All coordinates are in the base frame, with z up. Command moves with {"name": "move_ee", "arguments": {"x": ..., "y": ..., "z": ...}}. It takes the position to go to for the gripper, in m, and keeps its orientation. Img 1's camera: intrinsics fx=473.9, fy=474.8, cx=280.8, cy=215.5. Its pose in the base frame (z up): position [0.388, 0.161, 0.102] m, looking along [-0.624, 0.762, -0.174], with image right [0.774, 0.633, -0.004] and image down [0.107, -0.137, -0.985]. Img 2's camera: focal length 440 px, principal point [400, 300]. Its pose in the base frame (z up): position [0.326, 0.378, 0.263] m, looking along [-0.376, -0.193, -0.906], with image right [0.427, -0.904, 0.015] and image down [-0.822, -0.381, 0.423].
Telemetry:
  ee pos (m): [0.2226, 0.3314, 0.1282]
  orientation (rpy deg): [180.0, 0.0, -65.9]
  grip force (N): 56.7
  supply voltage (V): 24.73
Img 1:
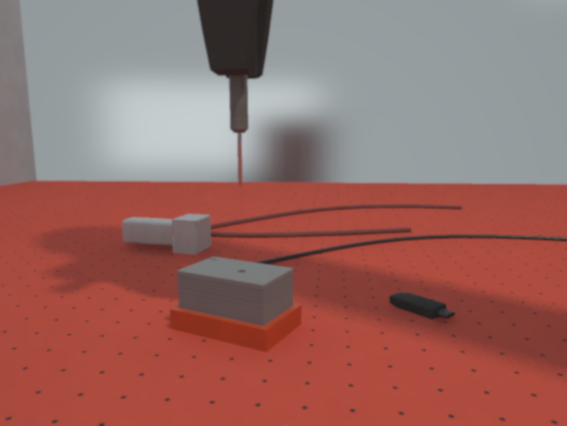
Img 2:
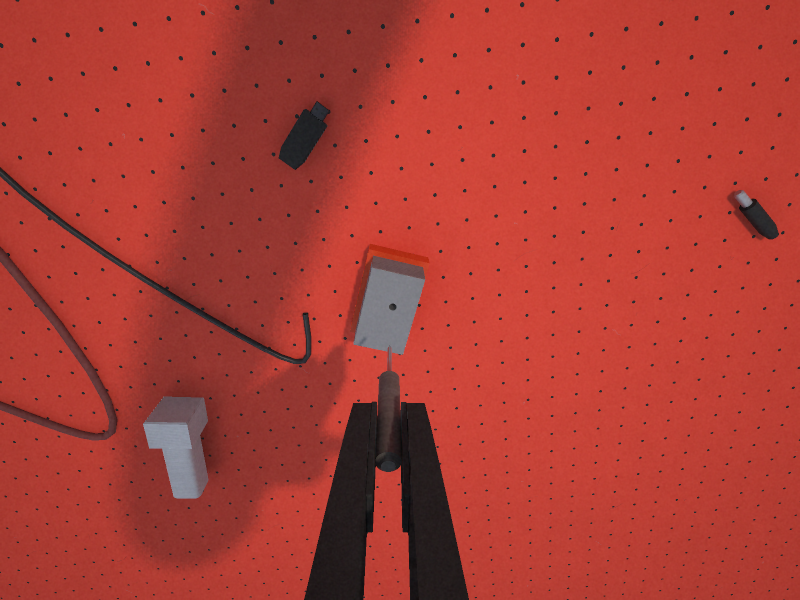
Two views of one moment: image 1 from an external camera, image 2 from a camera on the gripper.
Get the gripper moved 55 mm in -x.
{"name": "move_ee", "arguments": {"x": 0.1676, "y": 0.3314, "z": 0.1282}}

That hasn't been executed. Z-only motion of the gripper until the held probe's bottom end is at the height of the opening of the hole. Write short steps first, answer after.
Now at [0.2226, 0.3314, 0.1282]
Move by [0.0000, 0.0000, -0.0430]
x: 0.2226 + 0.0000 = 0.2226
y: 0.3314 + 0.0000 = 0.3314
z: 0.1282 - 0.0430 = 0.0852
Final answer: {"name": "move_ee", "arguments": {"x": 0.2226, "y": 0.3314, "z": 0.0852}}
